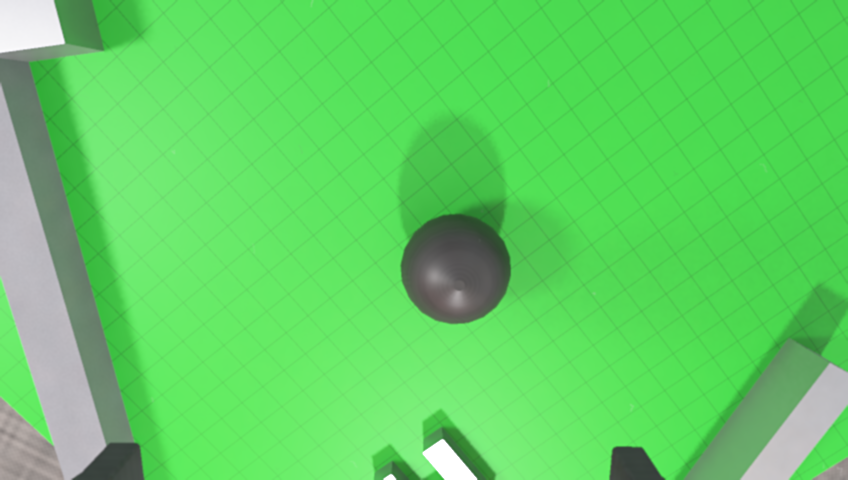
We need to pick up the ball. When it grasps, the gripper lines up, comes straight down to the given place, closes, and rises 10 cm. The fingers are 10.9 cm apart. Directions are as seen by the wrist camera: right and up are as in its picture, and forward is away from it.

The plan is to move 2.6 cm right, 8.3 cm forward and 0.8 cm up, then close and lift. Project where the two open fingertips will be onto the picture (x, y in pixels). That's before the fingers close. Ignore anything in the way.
(320, 352) and (602, 354)

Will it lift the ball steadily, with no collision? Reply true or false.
false
